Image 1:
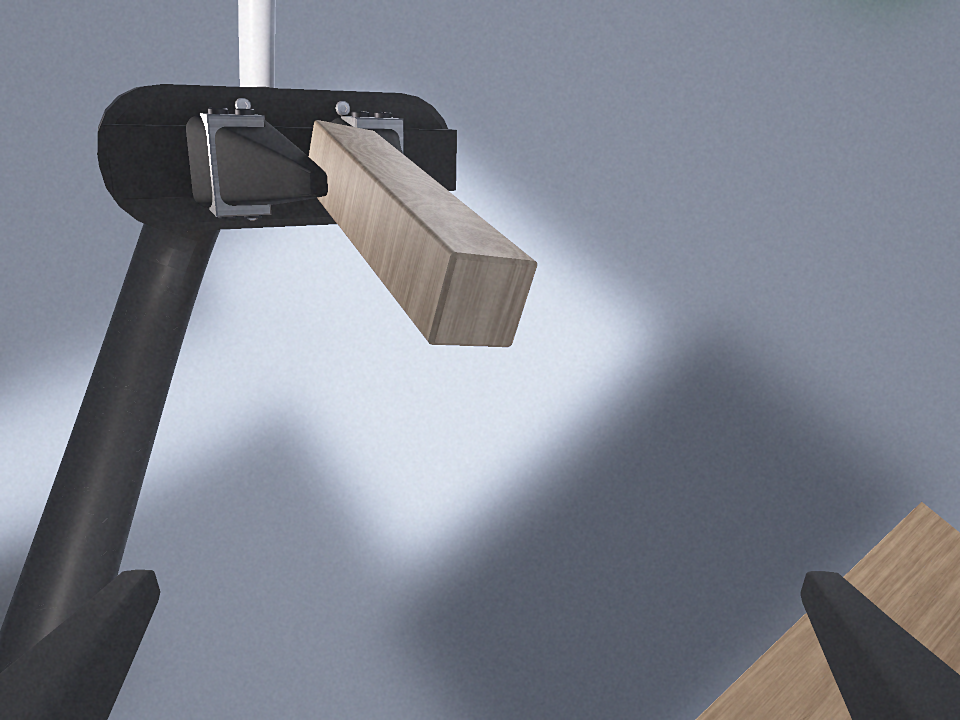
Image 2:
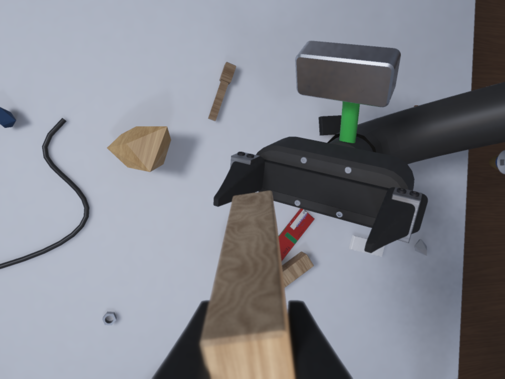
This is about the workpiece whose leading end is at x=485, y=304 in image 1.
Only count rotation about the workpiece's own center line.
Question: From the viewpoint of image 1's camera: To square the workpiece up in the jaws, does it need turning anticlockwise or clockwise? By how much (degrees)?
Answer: 9° anticlockwise

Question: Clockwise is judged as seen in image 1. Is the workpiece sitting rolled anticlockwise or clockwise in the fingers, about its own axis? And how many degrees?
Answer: 9° clockwise
